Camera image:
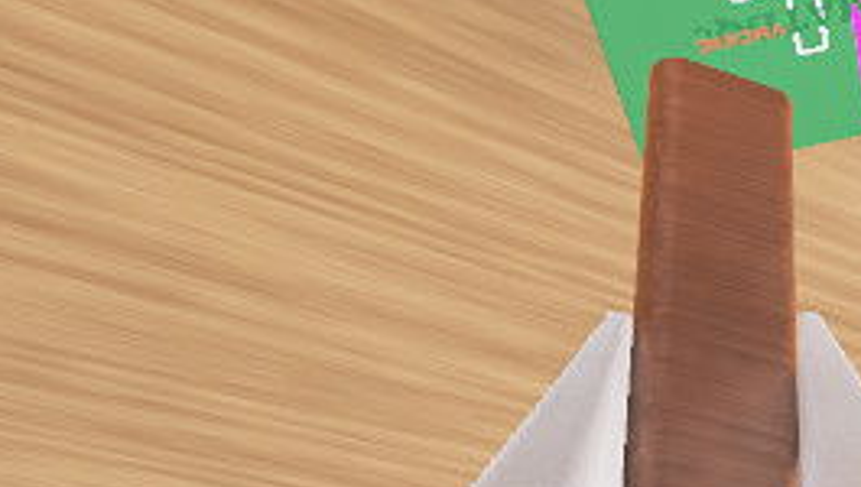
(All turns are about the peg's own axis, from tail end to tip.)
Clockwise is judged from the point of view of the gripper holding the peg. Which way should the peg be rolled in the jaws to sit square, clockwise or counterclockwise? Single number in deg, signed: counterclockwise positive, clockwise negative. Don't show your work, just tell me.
+23
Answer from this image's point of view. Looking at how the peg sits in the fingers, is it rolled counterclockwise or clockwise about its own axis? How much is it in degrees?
clockwise, 23 deg
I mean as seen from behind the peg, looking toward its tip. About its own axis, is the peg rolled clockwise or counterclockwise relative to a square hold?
clockwise
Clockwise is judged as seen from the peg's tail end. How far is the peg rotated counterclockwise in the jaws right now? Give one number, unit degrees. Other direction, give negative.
-23
